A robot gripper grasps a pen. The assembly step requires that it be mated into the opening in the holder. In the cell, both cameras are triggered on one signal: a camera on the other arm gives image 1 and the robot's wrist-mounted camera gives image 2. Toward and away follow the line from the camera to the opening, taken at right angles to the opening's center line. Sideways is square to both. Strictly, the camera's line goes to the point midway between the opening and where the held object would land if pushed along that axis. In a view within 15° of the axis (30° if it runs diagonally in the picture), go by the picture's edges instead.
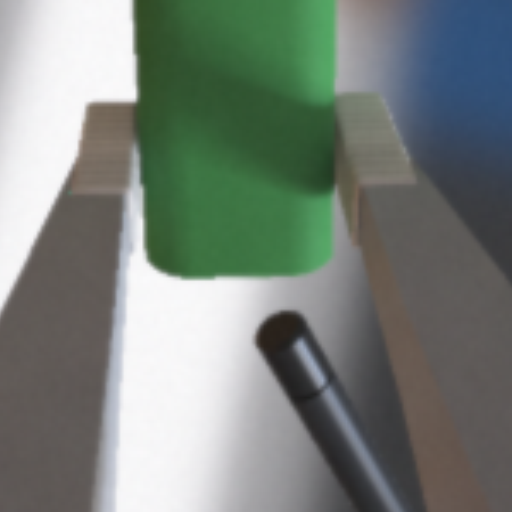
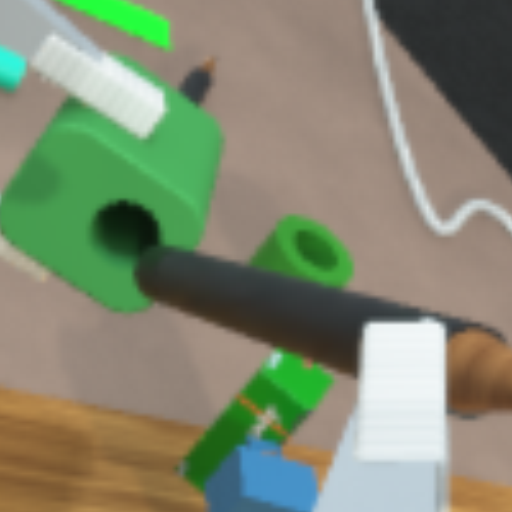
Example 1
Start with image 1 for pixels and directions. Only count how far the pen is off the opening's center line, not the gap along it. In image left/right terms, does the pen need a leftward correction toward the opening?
Yes
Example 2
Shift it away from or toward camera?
Toward
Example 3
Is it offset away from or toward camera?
Away
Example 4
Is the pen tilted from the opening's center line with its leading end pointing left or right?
left
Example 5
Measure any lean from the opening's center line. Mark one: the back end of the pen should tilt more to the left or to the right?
left
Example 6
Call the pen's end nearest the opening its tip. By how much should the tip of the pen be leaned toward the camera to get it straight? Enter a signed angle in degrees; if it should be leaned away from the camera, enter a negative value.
-12°
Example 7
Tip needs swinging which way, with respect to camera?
Away from the camera.
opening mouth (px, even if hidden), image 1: (238, 213)
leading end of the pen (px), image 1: (277, 327)
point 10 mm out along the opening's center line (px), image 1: (239, 270)
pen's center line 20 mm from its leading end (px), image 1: (322, 404)
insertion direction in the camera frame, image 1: [-0.04, -0.95, -0.32]
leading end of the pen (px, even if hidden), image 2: (160, 272)
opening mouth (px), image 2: (125, 235)
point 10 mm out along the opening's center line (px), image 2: (118, 253)
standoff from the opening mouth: 24 mm
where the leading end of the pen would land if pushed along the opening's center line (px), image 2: (174, 226)
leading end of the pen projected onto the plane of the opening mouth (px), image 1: (276, 196)
